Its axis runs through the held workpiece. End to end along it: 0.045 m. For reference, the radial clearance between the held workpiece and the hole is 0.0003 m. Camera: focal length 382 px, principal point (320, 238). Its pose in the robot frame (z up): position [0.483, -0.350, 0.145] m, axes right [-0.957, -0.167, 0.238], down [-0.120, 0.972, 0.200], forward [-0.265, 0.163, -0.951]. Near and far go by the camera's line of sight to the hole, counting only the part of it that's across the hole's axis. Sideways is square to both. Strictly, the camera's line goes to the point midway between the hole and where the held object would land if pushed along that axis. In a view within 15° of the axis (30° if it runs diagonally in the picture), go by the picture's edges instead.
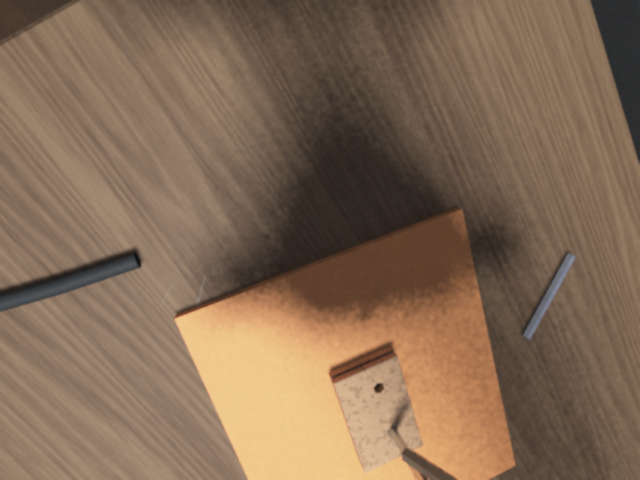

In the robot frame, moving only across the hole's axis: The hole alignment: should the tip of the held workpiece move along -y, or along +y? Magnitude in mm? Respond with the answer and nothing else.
6.0 mm +y
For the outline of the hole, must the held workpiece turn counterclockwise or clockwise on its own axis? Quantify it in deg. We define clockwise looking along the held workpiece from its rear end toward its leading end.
Hard to tell from this view: somewhere between 10 degrees counterclockwise and 39 degrees counterclockwise. A closer look or another angle would help.
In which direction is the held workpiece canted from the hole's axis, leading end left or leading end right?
left
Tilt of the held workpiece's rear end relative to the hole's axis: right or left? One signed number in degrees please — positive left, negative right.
-21
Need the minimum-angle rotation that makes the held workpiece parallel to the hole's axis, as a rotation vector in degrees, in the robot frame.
[-14, 15, 0]
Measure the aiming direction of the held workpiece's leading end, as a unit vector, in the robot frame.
[0.26, 0.23, -0.94]
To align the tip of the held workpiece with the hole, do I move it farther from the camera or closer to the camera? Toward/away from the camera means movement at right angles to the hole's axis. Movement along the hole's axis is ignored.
farther
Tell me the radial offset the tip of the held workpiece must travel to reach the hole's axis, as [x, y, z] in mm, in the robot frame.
[-10.9, 6.0, 0.0]
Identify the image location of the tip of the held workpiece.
(405, 453)
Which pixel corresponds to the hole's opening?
(379, 388)
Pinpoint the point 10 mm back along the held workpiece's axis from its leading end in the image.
(431, 471)
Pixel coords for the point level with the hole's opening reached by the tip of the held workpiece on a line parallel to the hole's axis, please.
(357, 374)
